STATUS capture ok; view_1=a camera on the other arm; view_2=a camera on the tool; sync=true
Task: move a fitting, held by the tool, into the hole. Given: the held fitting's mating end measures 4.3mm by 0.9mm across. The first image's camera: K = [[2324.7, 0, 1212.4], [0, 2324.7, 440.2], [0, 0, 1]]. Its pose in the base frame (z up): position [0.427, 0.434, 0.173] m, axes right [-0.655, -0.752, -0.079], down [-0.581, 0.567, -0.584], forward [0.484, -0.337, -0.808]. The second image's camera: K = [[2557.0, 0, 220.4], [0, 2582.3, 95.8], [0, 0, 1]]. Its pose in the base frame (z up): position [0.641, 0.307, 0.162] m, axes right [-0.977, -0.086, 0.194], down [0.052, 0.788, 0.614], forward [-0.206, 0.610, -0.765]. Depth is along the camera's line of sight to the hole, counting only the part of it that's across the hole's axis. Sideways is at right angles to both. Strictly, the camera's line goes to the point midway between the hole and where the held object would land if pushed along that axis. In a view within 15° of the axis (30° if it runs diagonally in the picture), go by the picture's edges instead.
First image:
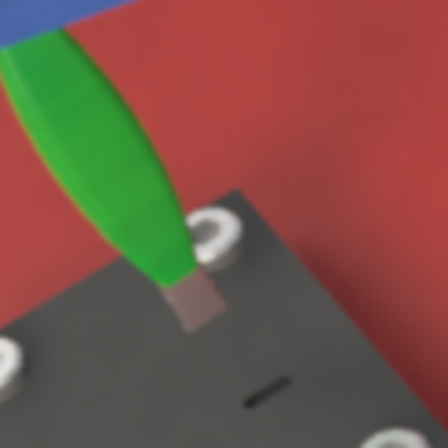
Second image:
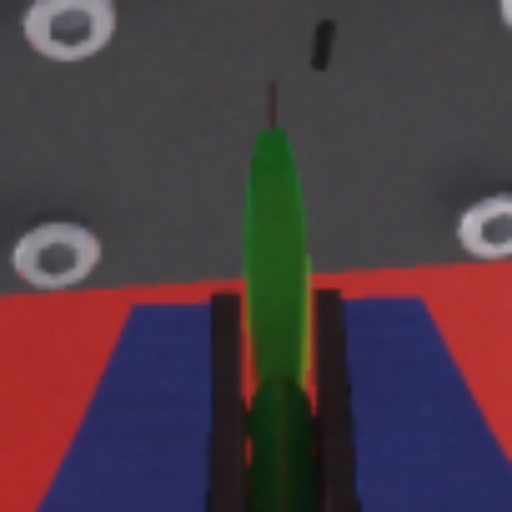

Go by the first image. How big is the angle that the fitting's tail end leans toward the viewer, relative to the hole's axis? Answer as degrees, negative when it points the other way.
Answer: -11
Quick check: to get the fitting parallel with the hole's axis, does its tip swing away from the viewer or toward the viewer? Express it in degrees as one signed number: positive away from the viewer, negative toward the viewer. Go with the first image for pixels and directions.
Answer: 11
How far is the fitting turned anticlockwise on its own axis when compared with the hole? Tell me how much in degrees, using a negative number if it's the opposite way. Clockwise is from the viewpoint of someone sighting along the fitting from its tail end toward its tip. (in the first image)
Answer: 7
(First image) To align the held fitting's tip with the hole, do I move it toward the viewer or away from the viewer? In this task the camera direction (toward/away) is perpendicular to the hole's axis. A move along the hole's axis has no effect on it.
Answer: Toward
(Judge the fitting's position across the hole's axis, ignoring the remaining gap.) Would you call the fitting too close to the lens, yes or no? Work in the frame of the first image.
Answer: No
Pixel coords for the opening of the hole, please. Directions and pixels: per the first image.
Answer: (267, 391)
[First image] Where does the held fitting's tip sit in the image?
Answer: (208, 318)
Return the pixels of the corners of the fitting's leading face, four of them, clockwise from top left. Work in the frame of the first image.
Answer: (185, 329), (225, 303), (230, 306), (190, 333)
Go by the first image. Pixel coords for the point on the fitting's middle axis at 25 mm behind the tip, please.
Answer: (65, 99)
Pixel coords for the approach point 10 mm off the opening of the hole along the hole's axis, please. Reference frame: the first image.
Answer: (221, 324)
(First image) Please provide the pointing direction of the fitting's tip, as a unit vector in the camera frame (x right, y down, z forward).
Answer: [0.18, 0.70, 0.69]
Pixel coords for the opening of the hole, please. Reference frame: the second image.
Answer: (323, 45)
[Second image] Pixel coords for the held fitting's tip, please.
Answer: (270, 103)
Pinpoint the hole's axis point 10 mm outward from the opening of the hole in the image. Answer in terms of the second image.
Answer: (353, 126)
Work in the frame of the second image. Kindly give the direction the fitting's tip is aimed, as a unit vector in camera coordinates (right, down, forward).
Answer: [0.00, -0.59, 0.81]
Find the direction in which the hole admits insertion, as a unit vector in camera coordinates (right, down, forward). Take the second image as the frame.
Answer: [-0.19, -0.61, 0.77]
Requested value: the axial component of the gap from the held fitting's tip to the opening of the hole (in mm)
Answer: 6.3 mm
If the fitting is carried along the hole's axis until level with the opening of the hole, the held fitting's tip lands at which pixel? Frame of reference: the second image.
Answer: (253, 52)
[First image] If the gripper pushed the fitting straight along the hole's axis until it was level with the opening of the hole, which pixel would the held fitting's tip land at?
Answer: (236, 360)
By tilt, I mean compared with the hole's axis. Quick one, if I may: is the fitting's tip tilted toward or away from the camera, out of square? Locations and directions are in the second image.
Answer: Away
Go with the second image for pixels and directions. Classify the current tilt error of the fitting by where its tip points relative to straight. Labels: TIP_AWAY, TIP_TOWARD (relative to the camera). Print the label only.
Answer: TIP_AWAY
